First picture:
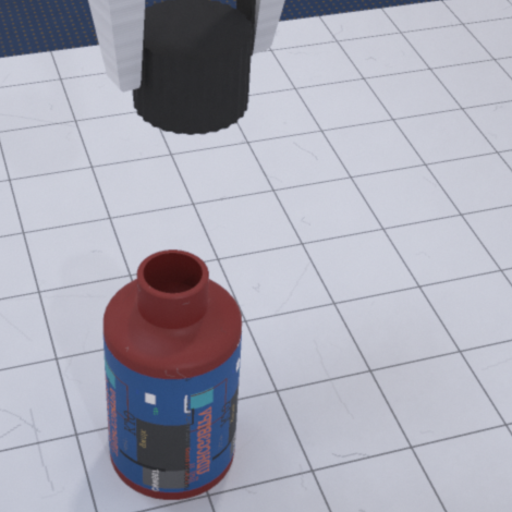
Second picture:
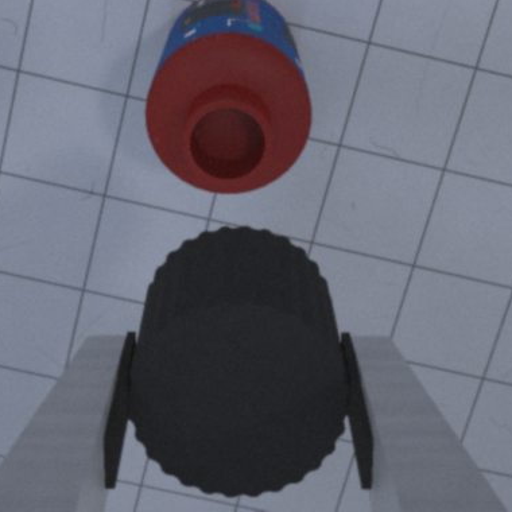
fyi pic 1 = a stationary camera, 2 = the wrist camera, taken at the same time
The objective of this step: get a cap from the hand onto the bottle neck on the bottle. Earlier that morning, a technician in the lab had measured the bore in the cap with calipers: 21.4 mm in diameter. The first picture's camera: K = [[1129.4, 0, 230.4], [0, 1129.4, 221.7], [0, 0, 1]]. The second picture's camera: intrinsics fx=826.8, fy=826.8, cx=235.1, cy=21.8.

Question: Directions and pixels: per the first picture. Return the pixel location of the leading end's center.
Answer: (190,101)
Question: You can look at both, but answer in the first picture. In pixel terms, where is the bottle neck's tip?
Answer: (172,272)
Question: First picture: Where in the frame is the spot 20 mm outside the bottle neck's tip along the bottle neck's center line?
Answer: (173,216)
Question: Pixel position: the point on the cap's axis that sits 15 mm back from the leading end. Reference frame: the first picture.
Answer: (191,46)
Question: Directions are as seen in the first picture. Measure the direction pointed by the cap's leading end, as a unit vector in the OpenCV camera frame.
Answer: [-0.04, 0.76, 0.65]
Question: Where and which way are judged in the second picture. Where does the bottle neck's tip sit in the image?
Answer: (227,144)
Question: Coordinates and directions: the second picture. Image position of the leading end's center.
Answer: (238,312)
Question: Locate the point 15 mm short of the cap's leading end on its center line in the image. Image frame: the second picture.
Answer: (238,377)
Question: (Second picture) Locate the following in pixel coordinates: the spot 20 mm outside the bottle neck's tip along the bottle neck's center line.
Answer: (226,181)
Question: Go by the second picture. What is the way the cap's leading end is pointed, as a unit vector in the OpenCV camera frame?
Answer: [0.00, -0.21, 0.98]
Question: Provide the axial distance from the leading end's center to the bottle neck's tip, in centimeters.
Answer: 5.78 cm
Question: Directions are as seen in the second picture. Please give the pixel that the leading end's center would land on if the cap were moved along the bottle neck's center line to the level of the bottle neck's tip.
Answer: (238,162)
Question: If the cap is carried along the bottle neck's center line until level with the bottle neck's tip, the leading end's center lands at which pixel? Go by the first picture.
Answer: (188,278)
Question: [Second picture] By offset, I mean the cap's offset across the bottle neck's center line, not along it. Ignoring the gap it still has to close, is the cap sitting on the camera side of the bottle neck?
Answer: No
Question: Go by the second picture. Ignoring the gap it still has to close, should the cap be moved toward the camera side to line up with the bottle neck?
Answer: Yes
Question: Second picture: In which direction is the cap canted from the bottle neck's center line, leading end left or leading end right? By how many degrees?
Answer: 0 deg
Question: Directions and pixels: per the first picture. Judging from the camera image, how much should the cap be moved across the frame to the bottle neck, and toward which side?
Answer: 4.1 mm toward the left
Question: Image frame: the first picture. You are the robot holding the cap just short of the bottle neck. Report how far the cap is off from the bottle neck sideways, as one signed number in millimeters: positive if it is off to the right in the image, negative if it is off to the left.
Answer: +4.1 mm
